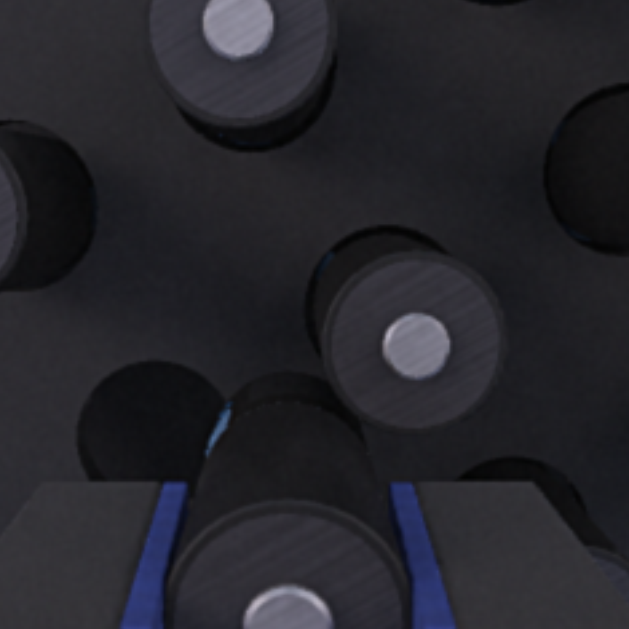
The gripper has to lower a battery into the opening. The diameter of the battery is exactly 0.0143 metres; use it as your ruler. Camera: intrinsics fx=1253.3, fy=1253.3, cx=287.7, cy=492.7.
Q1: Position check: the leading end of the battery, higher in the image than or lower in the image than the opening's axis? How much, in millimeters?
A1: 1.2 mm higher
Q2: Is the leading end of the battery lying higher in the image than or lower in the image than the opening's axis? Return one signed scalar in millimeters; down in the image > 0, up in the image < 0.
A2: -1.2
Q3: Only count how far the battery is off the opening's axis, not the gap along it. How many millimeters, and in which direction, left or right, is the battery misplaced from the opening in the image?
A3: 13.4 mm, right
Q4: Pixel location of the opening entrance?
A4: (156, 440)
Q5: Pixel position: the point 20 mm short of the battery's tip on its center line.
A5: (288, 495)
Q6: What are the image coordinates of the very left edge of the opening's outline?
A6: (76, 440)
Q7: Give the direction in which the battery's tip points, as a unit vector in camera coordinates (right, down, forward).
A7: [0.00, -0.24, 0.97]
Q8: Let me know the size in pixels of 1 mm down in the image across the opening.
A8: 9.6
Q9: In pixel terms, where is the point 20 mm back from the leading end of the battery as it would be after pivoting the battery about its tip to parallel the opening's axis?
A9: (288, 495)
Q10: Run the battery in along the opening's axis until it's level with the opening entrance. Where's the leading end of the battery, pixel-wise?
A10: (288, 428)
